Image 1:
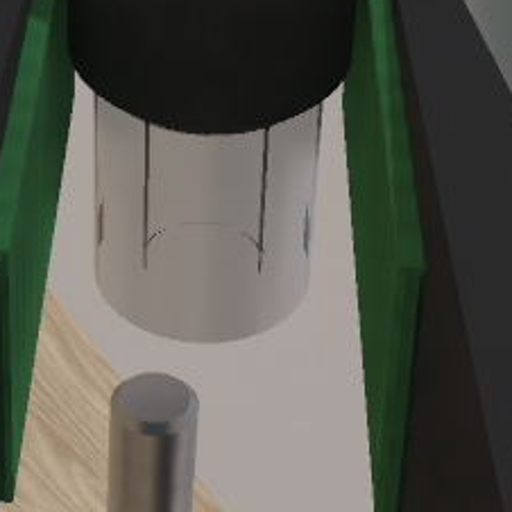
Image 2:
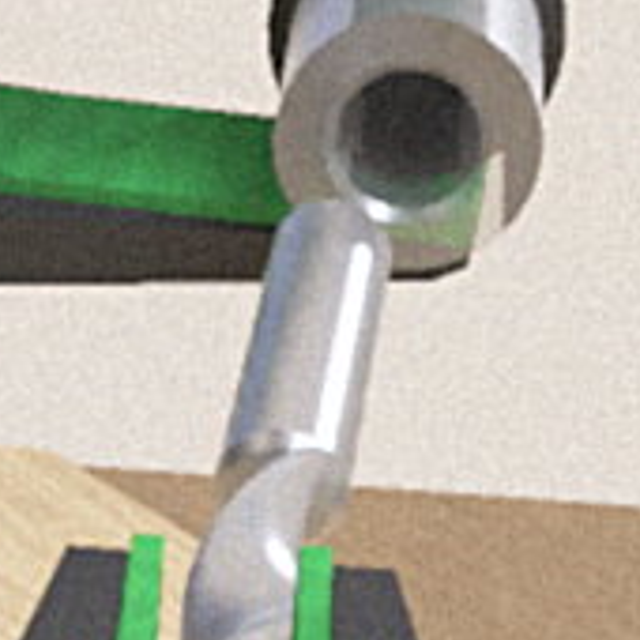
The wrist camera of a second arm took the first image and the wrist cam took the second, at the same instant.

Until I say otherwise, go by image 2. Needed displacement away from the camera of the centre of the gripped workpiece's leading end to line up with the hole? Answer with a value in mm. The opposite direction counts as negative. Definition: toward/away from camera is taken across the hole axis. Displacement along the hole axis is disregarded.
-3
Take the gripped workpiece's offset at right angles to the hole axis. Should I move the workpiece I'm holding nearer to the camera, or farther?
I should move it nearer.
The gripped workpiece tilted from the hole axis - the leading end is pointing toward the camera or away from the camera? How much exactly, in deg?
1 deg toward
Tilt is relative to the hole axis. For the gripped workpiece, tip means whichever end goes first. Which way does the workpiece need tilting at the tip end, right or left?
Left
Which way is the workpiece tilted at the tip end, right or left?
Right
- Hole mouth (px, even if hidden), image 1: x=202, y=267
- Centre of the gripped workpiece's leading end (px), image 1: x=154, y=397
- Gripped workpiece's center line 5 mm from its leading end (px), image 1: x=152, y=453
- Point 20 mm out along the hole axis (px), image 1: x=194, y=484
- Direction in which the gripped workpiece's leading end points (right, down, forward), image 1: [0.03, -0.87, -0.50]
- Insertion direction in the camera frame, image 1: [0.01, -0.85, -0.53]
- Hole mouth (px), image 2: x=408, y=144
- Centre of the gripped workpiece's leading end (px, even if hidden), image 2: x=333, y=250
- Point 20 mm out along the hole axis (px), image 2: x=397, y=295
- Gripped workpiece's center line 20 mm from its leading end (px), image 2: x=294, y=427
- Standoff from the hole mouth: 8 mm
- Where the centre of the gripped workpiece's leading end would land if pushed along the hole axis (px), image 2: x=340, y=189
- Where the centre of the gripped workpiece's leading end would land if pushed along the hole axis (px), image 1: x=156, y=300
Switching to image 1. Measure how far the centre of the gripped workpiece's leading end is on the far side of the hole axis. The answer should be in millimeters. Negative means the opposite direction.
-3
